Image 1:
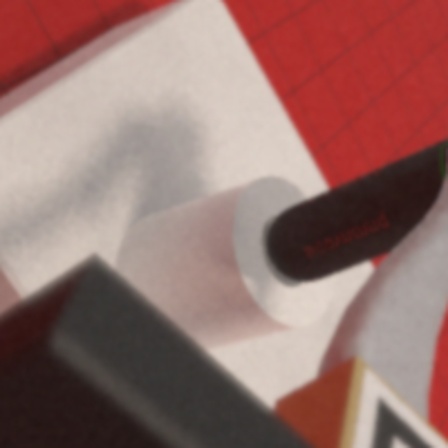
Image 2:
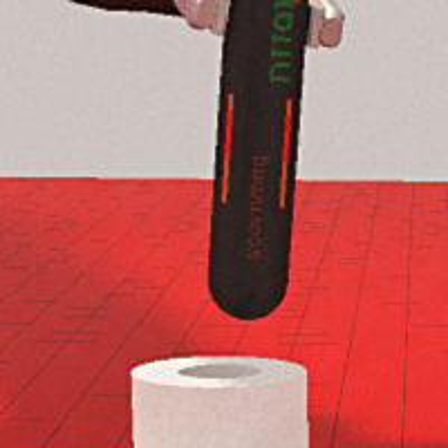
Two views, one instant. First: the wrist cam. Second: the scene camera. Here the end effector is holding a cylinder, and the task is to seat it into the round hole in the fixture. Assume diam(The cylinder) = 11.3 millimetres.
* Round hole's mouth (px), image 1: (286, 250)
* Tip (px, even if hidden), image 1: (278, 254)
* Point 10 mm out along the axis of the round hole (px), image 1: (339, 234)
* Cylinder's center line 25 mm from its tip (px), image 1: (414, 198)
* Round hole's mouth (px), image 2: (219, 371)
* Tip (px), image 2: (245, 319)
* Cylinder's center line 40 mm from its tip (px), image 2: (265, 30)
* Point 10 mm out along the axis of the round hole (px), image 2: (217, 299)
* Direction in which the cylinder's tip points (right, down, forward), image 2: [-0.11, 0.97, 0.22]
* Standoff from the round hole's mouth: 5.8 mm
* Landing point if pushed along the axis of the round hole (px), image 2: (246, 359)
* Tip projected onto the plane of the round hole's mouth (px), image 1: (247, 263)
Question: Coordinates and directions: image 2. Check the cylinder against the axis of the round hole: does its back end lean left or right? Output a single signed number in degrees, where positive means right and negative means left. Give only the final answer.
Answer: 5
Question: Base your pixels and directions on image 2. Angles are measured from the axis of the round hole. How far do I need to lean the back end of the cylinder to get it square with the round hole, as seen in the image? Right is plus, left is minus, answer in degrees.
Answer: -5°
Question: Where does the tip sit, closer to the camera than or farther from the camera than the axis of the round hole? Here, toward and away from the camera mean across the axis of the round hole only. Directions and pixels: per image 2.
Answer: Farther
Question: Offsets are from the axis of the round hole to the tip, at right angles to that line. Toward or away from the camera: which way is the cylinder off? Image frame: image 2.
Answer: Away from the camera
